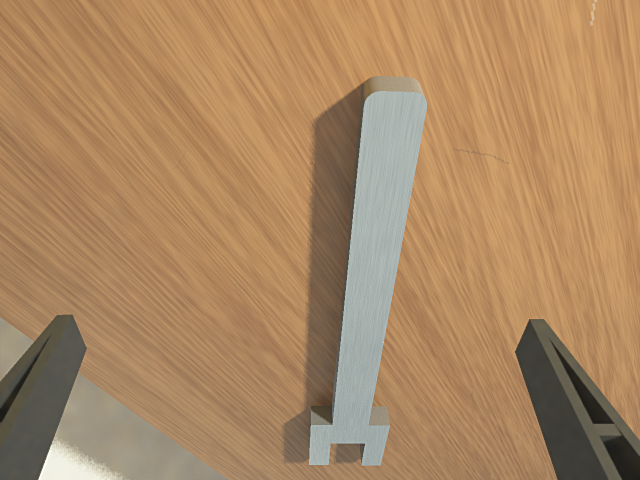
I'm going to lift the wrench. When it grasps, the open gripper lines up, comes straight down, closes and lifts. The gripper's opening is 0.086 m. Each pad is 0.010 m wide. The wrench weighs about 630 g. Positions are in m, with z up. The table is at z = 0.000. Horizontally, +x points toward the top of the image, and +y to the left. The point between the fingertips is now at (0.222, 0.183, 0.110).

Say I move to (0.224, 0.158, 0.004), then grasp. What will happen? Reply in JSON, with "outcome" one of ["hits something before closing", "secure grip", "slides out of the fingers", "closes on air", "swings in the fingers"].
{"outcome": "swings in the fingers"}

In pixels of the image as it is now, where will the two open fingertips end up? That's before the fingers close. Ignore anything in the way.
(257, 91) and (500, 96)
